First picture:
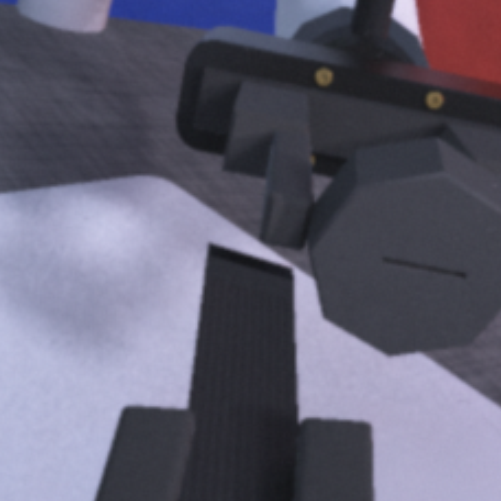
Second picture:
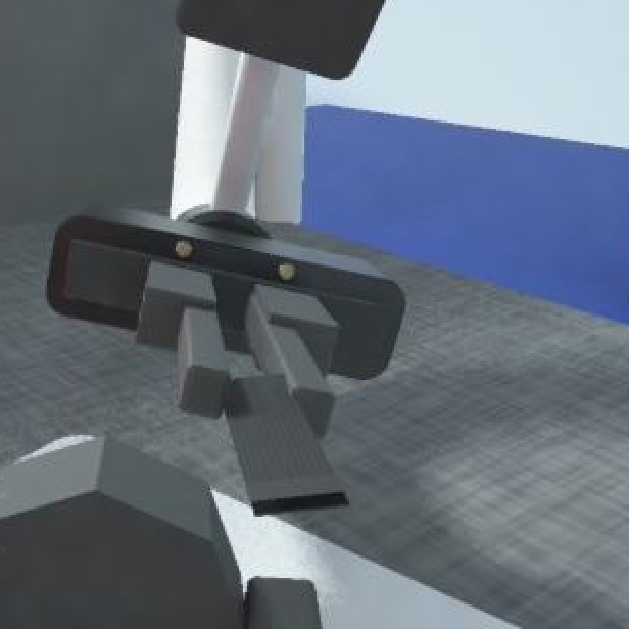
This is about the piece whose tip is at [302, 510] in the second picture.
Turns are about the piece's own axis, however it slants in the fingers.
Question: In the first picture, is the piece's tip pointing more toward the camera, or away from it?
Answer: away
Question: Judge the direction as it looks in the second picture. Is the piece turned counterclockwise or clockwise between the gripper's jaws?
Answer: counterclockwise
